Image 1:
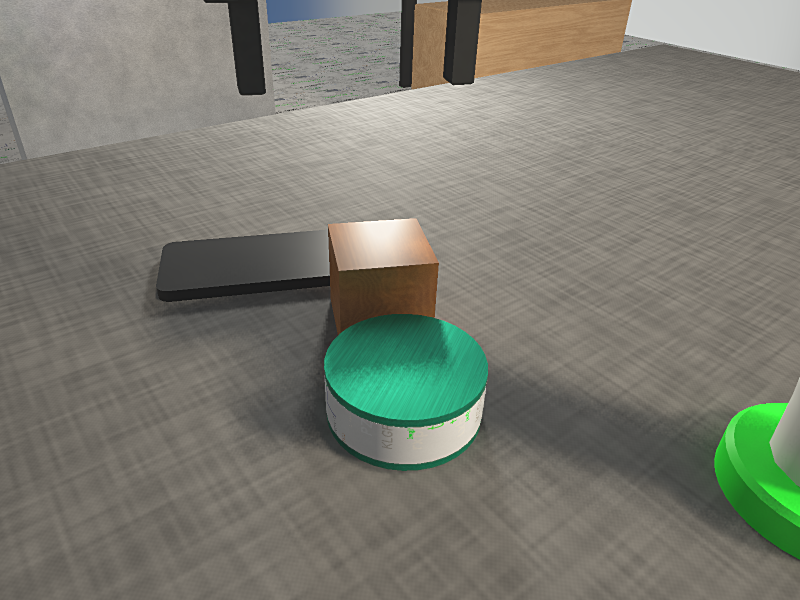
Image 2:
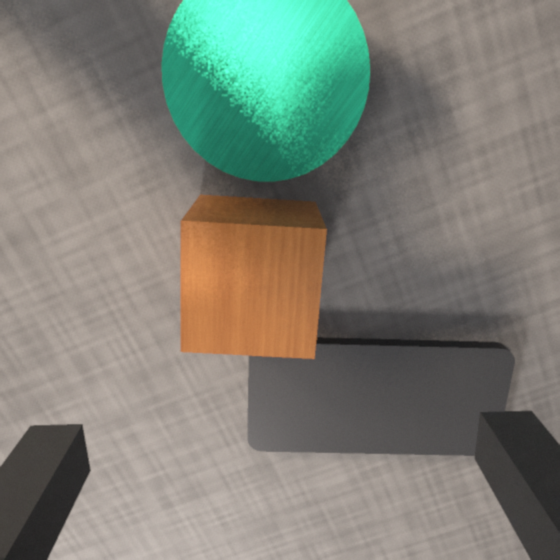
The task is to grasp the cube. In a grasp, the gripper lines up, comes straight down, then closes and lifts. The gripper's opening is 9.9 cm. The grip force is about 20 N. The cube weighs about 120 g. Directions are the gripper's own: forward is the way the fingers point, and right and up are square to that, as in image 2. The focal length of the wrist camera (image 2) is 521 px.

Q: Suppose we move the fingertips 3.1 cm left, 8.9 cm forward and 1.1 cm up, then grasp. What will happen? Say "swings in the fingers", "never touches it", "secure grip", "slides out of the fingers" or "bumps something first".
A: never touches it

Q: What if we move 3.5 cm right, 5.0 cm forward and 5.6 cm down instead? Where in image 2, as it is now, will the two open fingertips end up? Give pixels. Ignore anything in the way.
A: (246, 483) and (505, 475)
